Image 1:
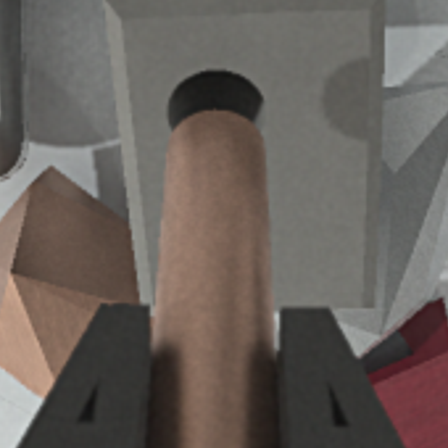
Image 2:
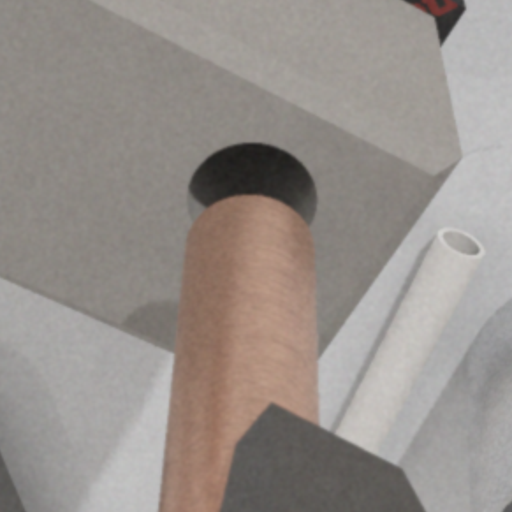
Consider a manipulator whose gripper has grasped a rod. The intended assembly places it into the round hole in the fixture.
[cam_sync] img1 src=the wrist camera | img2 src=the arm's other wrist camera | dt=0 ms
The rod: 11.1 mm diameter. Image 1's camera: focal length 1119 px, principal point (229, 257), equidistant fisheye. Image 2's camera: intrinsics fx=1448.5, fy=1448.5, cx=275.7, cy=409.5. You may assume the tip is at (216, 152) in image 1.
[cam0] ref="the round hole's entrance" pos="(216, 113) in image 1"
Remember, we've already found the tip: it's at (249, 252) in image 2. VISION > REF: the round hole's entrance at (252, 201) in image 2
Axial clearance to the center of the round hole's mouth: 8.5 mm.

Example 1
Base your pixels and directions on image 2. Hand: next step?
It's lined up and straight, so slide it straight in.
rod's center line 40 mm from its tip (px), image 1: (213, 411)
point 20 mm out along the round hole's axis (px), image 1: (214, 211)
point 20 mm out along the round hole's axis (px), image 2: (248, 328)
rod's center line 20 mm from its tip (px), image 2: (244, 395)
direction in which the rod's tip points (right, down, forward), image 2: [0.01, -0.62, 0.78]
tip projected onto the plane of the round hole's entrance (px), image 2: (251, 201)
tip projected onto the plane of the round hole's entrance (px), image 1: (217, 113)
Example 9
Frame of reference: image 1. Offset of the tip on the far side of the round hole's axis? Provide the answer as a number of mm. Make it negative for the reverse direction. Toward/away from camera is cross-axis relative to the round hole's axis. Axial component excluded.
0.0
